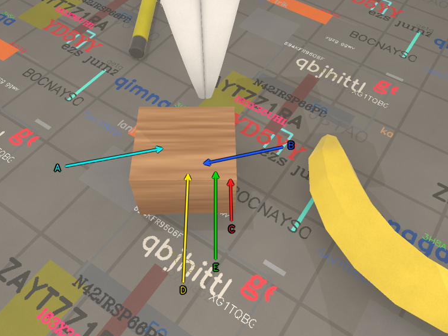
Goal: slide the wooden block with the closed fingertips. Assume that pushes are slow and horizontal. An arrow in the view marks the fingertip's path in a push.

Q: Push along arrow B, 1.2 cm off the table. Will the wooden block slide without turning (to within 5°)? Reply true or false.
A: true
